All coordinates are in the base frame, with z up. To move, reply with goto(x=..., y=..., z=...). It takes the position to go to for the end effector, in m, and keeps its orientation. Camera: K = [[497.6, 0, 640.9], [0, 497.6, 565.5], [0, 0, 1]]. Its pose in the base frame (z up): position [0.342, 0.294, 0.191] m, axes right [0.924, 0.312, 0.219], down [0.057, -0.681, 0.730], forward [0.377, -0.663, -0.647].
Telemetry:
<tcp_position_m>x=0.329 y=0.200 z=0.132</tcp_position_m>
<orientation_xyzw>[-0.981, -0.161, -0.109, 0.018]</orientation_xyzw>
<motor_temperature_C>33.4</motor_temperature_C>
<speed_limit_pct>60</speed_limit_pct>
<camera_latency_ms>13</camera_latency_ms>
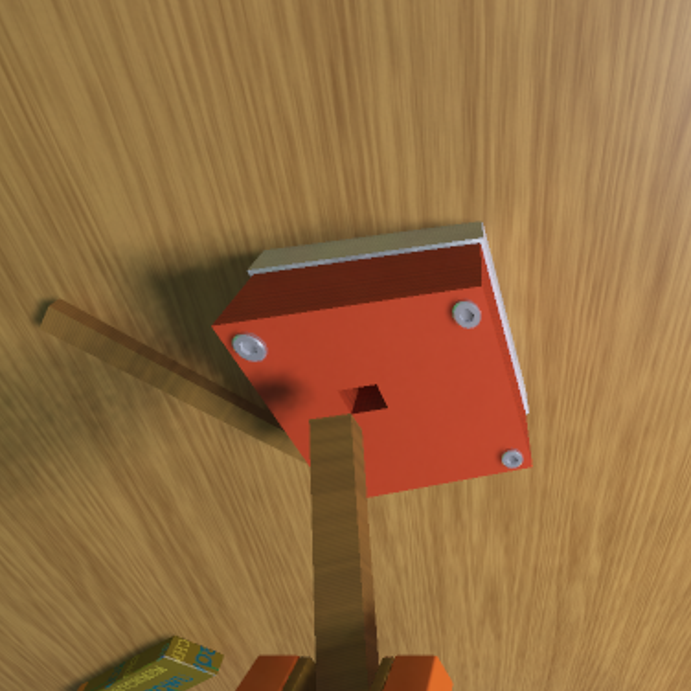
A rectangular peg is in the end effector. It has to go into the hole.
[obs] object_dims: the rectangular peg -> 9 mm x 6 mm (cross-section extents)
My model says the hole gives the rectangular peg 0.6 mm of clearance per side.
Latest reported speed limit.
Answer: 60%
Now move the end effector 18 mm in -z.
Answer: goto(x=0.329, y=0.200, z=0.114)
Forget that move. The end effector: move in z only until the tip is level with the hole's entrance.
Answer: goto(x=0.329, y=0.200, z=0.109)
